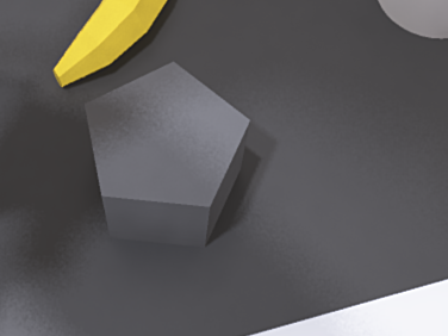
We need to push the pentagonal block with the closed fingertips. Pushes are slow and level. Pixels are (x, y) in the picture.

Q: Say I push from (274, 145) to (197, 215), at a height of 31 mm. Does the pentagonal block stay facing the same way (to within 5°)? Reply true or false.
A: false
